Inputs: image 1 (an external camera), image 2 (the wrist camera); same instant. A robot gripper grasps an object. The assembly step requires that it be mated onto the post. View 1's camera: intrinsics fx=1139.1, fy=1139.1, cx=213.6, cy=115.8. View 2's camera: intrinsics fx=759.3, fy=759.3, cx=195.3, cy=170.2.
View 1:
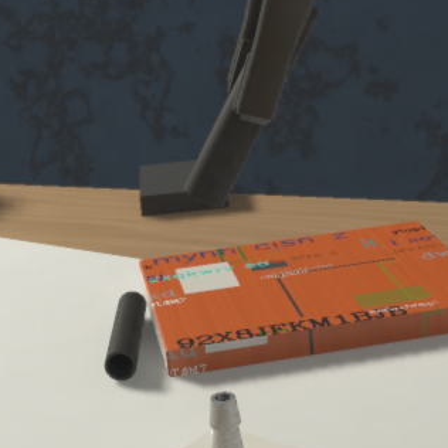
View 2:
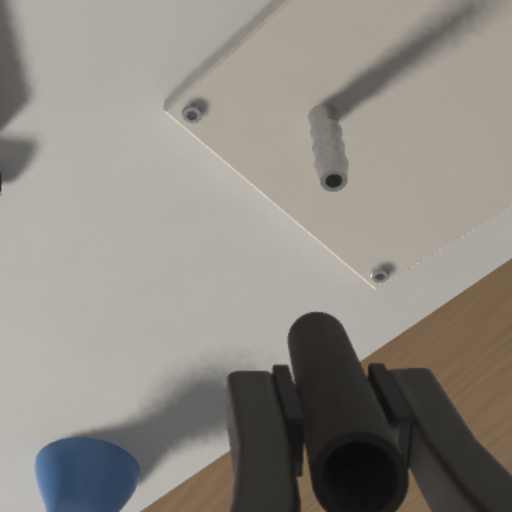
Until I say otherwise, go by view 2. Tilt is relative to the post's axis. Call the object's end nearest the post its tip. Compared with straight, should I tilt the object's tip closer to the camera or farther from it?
Closer to the camera.
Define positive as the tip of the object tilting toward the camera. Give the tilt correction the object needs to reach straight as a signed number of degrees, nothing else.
31.3
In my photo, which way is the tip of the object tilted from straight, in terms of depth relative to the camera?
Away from the camera
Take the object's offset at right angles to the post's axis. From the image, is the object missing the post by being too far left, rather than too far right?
Yes
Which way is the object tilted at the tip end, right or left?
Left
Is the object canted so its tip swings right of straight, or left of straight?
Left
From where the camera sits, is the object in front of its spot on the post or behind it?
in front
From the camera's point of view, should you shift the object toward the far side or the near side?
The far side
